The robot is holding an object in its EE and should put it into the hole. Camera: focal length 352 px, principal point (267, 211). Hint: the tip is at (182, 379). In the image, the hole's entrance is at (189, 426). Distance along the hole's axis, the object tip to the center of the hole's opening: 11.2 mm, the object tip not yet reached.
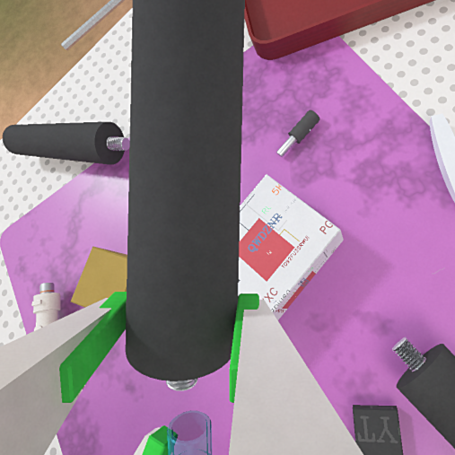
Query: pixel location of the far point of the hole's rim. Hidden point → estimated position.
(188, 412)

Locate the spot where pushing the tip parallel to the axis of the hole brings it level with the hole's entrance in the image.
(183, 411)

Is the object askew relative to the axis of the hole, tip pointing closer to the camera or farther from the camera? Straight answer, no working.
Farther

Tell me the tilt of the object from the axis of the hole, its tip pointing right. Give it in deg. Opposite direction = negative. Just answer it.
-3

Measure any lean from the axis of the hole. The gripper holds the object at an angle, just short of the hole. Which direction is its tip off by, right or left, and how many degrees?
Left, 3 degrees

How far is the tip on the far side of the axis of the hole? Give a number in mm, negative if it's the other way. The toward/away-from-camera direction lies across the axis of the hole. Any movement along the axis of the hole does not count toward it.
6

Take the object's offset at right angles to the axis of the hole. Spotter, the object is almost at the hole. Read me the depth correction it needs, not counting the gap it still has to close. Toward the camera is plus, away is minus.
+6 mm

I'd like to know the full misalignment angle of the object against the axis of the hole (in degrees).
5
